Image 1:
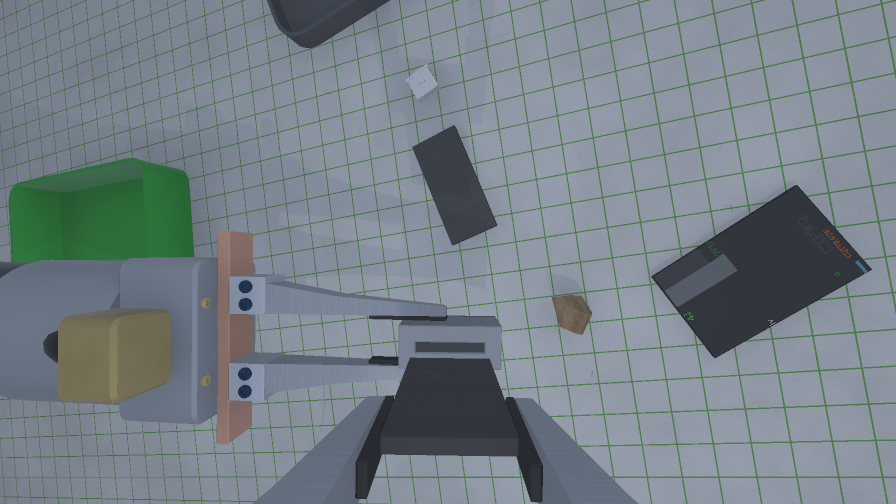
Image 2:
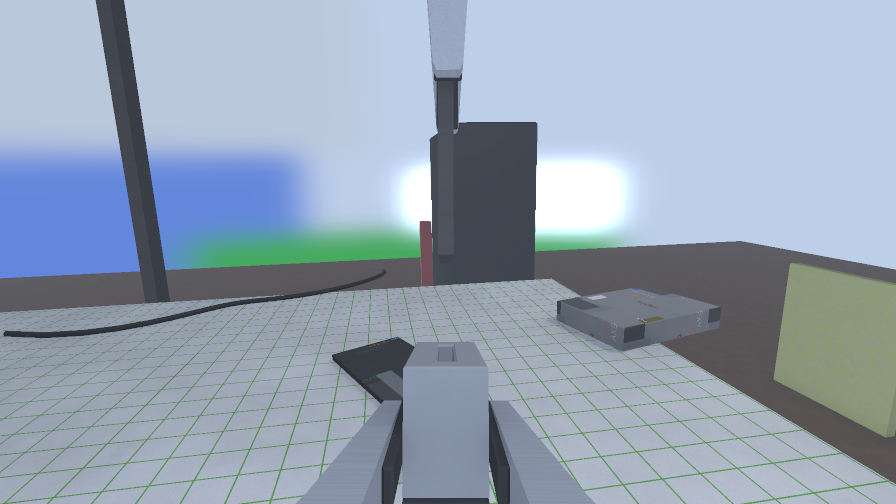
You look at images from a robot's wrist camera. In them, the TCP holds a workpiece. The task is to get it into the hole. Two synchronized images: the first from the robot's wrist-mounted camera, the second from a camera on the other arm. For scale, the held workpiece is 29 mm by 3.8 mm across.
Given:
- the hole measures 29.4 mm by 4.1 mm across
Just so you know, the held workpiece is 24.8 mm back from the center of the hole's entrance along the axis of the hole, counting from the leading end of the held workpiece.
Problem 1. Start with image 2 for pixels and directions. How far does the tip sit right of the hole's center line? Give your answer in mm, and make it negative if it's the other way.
0.0
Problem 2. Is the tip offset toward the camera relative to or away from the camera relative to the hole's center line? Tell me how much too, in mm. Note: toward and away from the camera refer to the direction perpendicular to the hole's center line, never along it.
0.0 mm
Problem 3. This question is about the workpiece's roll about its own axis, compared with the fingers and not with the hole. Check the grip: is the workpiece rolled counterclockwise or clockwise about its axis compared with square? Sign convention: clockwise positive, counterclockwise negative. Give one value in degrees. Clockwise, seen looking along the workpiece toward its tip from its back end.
0
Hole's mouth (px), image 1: x=449, y=347
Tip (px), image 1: x=449, y=363
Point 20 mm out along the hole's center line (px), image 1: x=449, y=359
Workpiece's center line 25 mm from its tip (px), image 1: x=449, y=385
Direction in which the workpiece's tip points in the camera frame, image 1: [0.01, -0.01, 1.00]
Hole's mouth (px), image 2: x=445, y=351
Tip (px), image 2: x=445, y=259
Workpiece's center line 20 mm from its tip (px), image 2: x=445, y=187
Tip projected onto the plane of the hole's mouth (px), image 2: x=445, y=351
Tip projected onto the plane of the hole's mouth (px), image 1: x=449, y=347
